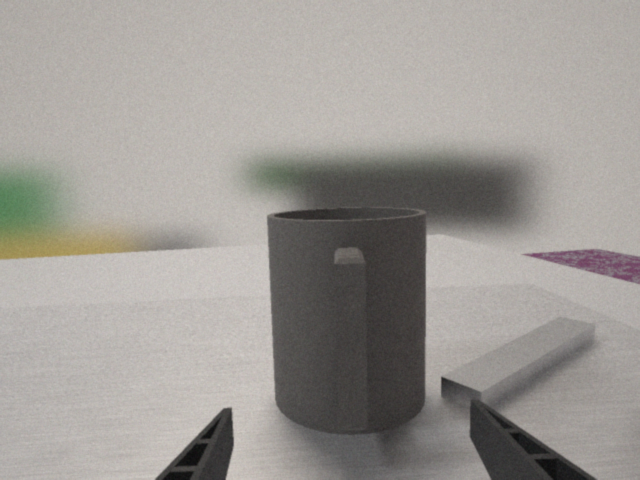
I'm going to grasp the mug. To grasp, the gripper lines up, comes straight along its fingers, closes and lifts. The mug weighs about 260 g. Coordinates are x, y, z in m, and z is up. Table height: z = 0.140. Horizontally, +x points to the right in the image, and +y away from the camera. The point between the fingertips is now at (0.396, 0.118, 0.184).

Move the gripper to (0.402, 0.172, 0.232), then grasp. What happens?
It's held firmly, and lifts cleanly.

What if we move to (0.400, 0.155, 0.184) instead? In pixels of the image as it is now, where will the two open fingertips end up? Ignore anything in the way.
(261, 374) and (449, 368)

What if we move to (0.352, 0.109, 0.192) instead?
(80, 420) and (334, 412)
